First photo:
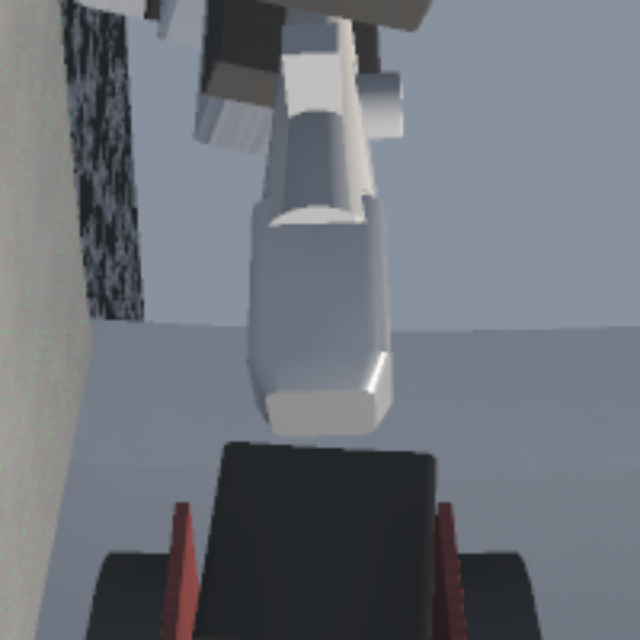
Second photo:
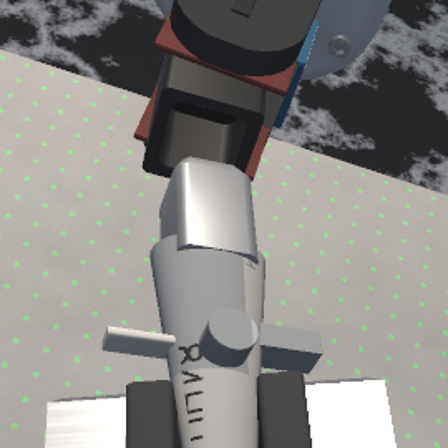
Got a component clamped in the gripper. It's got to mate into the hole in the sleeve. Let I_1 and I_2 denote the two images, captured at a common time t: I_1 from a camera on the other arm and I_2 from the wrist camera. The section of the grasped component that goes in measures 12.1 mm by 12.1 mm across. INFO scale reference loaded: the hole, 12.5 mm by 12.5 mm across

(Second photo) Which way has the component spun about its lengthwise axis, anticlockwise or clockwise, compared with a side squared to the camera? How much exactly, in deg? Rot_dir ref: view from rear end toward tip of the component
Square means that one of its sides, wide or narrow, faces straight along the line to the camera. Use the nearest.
19° clockwise
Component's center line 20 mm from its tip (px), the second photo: (209, 280)
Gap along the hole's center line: 8 mm
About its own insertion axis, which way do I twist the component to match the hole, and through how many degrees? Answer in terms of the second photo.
Counterclockwise, through 2 degrees.
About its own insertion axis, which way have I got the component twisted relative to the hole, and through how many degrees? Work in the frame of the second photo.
Clockwise, through 2 degrees.
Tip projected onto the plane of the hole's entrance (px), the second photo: (207, 152)
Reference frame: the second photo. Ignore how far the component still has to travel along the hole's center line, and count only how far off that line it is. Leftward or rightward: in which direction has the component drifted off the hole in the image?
Rightward
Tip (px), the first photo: (321, 414)
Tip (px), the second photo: (203, 182)
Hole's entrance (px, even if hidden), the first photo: (329, 500)
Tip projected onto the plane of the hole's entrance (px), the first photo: (313, 491)
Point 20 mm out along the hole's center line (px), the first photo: (346, 317)
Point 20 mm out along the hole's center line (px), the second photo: (190, 223)
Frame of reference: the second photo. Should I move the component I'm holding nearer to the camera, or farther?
I should move it nearer.
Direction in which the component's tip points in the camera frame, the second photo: [-0.05, -0.84, 0.54]
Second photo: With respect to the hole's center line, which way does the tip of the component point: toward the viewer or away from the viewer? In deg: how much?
6° toward
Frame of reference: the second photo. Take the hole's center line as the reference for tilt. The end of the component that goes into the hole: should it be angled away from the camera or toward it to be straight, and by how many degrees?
Away from the camera, 6°
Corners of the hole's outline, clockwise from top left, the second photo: (172, 100), (249, 122), (228, 183), (155, 164)
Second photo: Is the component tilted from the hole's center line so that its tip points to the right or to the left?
Left
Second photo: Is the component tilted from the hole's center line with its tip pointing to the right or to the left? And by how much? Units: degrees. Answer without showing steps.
8° left
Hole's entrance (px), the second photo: (201, 143)
